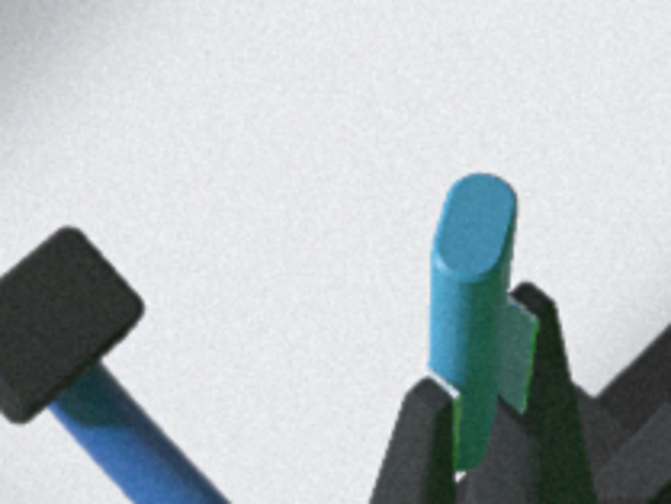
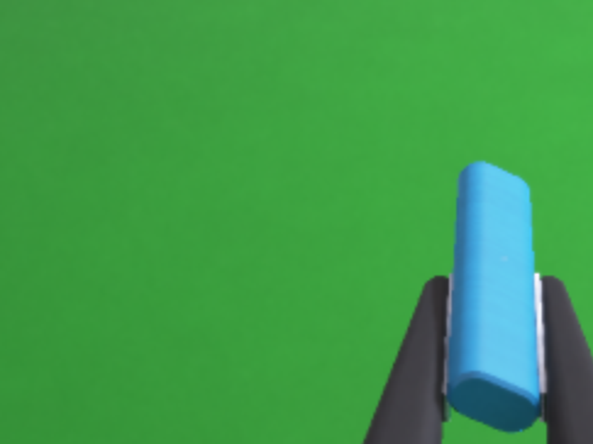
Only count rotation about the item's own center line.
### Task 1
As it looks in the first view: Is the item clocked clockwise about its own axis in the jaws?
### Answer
No
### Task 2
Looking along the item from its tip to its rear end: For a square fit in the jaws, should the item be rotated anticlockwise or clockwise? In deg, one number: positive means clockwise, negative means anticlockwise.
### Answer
+28
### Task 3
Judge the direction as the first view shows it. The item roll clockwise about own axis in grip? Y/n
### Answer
No
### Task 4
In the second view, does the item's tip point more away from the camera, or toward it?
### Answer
Away
